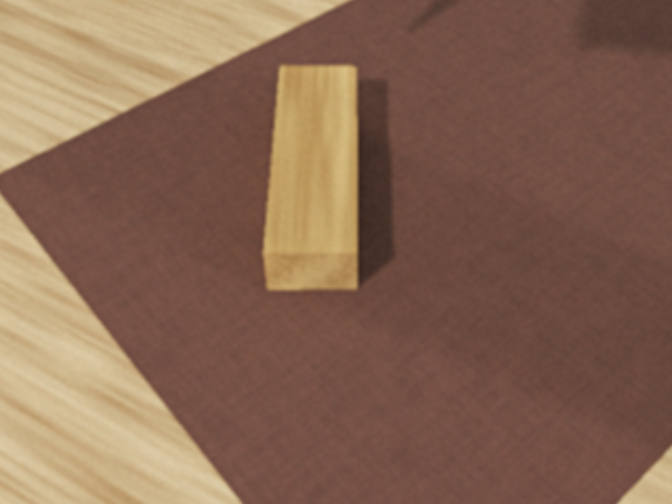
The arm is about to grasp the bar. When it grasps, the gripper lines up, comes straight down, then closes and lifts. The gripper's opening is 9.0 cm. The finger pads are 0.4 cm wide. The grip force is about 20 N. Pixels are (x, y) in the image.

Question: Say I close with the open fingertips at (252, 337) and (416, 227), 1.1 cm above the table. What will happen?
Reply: It slips out as the fingers close.
